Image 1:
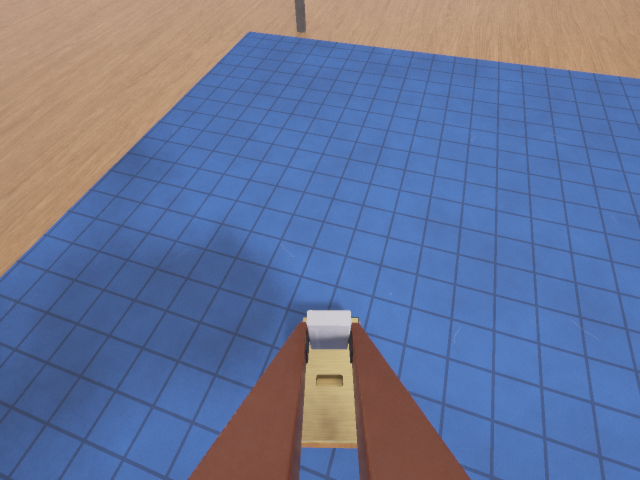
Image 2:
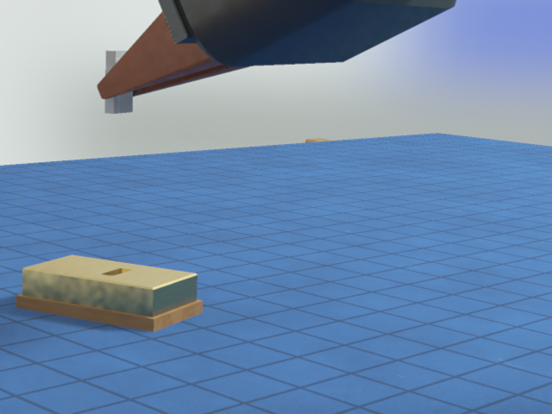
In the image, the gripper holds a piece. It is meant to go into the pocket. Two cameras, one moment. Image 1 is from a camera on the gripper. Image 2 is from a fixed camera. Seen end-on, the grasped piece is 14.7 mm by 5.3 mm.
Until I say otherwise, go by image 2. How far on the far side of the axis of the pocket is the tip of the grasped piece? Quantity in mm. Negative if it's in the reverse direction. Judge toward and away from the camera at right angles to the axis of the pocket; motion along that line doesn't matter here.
0

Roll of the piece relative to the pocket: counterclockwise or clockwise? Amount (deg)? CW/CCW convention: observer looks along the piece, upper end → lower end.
0°
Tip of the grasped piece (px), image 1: (329, 342)
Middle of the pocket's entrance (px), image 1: (329, 380)
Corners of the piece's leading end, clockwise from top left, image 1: (310, 336), (347, 336), (347, 349), (310, 349)
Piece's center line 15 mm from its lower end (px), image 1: (329, 330)
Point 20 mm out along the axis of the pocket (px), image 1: (329, 372)
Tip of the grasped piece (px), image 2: (118, 112)
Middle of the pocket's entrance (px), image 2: (116, 271)
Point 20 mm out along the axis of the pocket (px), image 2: (117, 228)
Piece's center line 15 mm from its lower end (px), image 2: (119, 78)
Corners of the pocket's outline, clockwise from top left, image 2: (100, 274), (120, 268), (132, 269), (112, 276)
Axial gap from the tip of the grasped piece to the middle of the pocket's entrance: 71 mm
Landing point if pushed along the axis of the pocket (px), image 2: (116, 271)
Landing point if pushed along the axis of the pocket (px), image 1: (329, 380)
